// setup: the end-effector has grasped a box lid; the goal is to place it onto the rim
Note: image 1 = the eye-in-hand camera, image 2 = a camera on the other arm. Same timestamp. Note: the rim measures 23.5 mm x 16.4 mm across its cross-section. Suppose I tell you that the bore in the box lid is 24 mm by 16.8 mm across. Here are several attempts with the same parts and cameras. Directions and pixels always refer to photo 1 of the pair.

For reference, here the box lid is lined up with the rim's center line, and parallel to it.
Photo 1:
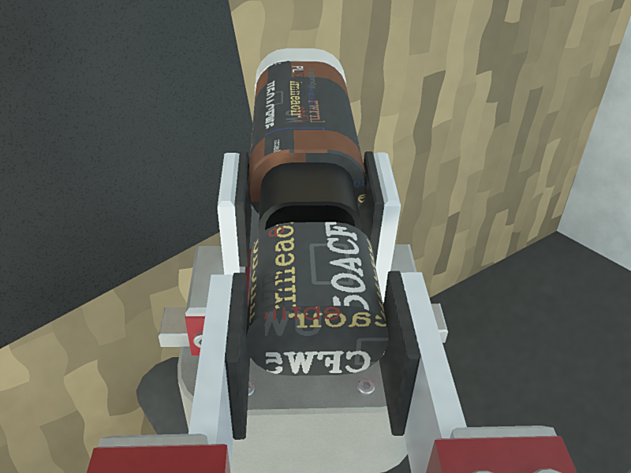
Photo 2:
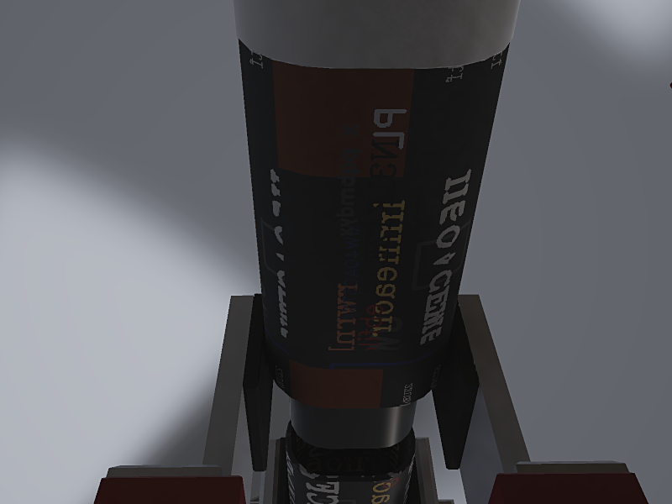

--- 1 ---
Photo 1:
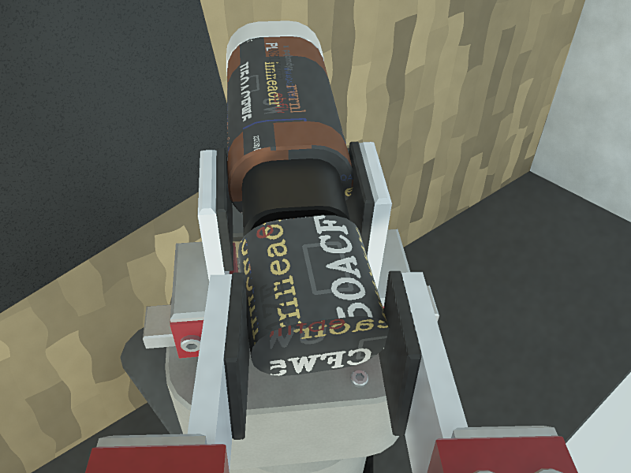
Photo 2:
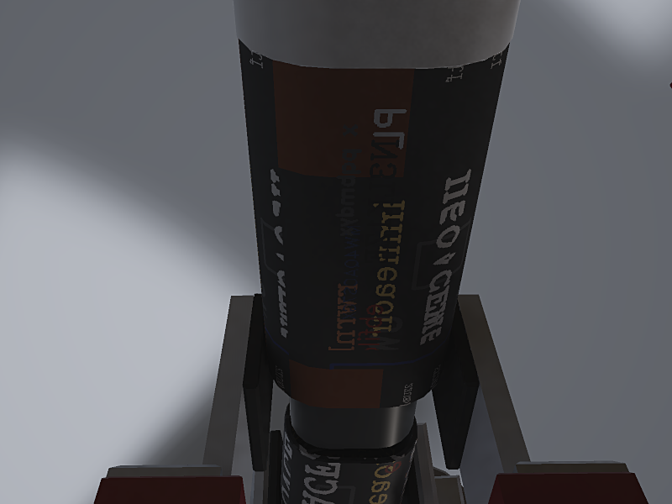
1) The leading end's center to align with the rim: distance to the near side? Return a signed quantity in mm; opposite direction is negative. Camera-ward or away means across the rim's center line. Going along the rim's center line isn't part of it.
-0.1

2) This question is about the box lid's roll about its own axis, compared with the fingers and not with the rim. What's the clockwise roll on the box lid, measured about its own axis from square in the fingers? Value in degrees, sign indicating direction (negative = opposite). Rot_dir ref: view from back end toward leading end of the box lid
0.8

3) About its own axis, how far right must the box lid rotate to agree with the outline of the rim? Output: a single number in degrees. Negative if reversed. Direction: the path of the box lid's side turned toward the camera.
-0.9

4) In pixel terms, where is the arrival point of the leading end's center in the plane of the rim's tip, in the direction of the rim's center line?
(297,235)

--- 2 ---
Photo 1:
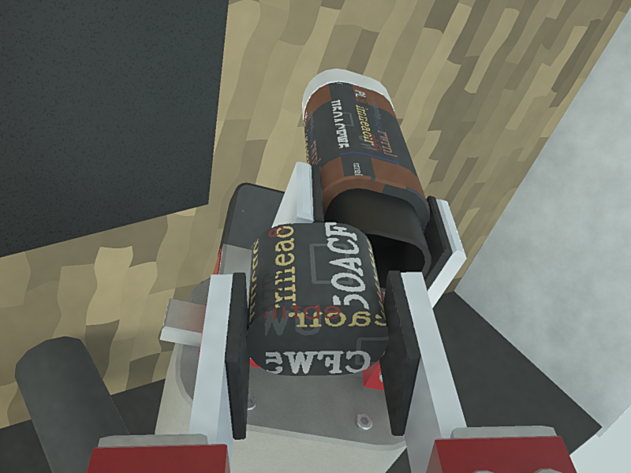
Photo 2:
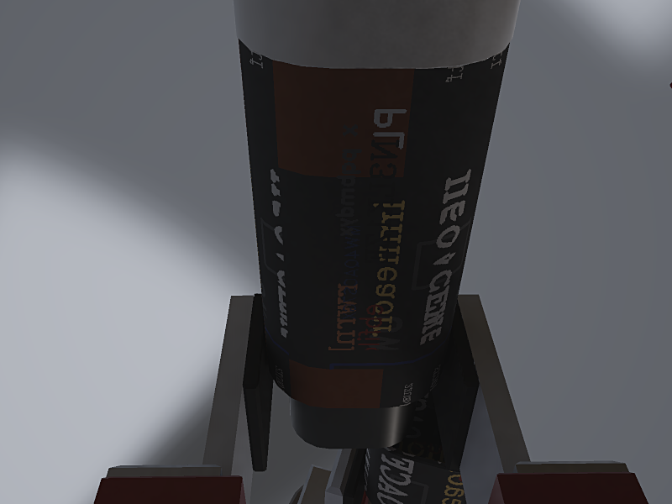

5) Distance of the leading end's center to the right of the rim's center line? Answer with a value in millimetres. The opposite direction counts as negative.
-14.9

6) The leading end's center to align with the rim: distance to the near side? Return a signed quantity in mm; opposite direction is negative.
-7.3

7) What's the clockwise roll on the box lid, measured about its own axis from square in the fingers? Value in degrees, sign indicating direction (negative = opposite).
0.0

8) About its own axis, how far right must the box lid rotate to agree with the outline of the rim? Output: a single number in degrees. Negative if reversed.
17.2

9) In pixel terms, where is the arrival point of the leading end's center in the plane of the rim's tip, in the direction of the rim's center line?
(311,247)

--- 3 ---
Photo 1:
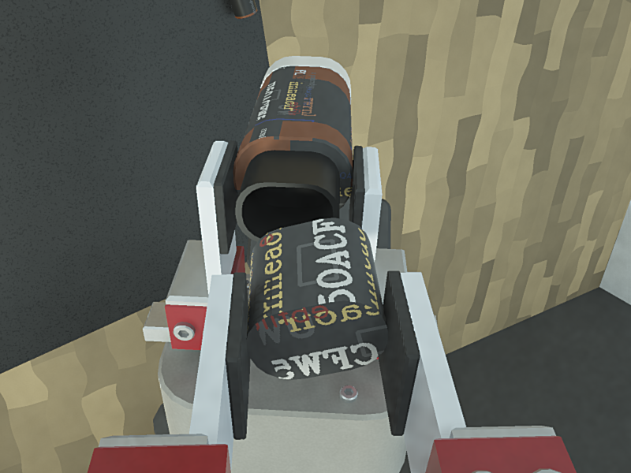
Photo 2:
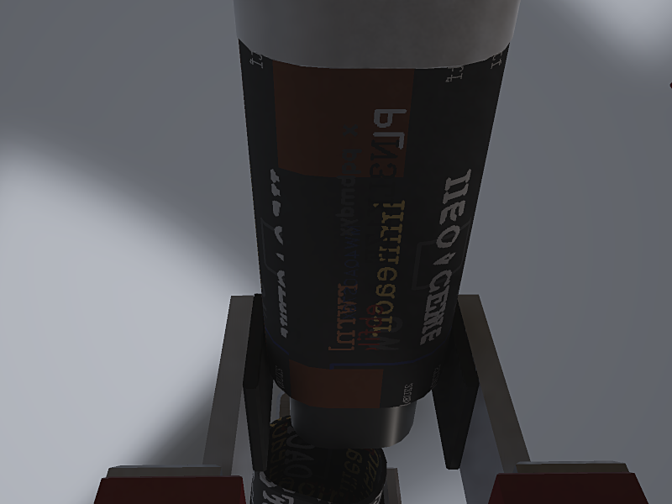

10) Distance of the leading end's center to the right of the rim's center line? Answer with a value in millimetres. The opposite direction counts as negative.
6.4

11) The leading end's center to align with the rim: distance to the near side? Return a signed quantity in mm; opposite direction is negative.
4.4

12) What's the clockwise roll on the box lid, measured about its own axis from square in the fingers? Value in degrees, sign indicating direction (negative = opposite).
-15.4

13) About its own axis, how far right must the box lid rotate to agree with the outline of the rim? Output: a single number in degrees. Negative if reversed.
15.4

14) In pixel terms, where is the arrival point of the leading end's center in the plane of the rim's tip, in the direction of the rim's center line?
(313,234)

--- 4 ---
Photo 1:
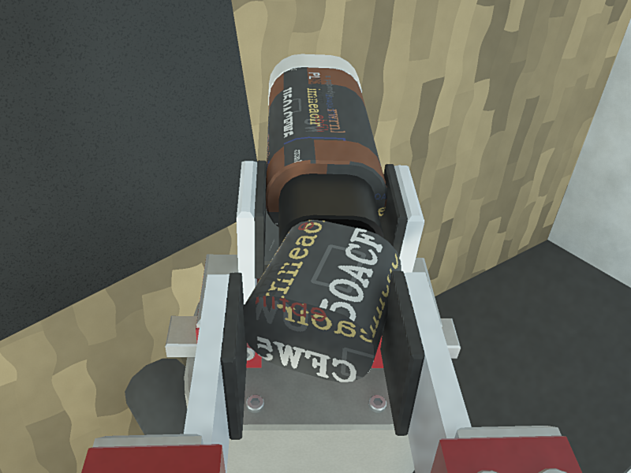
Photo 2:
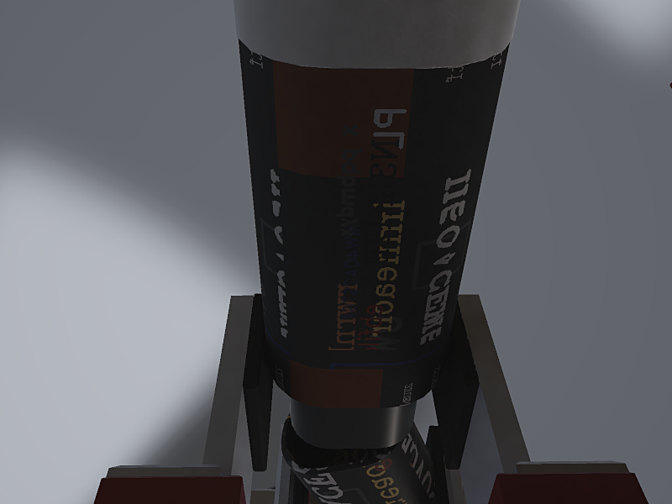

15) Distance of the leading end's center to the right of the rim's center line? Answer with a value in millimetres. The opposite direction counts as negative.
1.9

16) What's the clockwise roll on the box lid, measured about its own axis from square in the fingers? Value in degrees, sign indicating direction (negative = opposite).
0.0

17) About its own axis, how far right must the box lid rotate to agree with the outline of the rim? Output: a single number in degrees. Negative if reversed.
1.9

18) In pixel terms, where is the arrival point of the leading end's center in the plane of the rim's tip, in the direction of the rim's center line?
(339,244)
